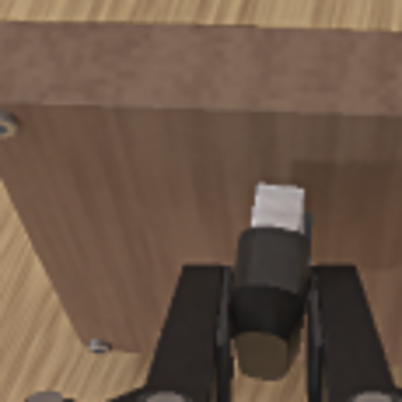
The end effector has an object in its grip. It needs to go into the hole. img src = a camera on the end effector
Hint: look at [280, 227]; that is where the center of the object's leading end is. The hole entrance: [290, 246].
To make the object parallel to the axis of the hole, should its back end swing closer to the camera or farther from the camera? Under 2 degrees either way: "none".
none

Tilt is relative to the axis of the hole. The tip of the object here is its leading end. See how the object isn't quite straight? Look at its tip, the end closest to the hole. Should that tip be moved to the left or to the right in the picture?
Left

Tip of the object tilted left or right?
Right

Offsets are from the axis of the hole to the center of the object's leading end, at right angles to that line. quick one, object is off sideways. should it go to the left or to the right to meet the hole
to the right

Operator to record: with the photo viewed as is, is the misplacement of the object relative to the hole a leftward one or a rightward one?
Leftward

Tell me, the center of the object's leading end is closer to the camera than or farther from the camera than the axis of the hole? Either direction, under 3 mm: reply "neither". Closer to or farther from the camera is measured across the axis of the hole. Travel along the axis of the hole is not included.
closer

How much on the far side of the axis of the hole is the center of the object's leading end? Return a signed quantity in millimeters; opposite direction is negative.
-24.2

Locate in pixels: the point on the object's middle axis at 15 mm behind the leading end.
[269, 303]

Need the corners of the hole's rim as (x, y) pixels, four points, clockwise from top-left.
[269, 209], [312, 211], [309, 278], [271, 277]

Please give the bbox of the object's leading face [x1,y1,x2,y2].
[257, 182, 304, 265]

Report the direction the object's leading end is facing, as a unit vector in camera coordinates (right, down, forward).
[0.13, -0.86, 0.49]

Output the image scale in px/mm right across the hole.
4.9

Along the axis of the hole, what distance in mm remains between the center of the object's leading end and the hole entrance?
7.9 mm

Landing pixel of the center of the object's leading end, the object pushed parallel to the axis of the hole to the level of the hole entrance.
[282, 188]
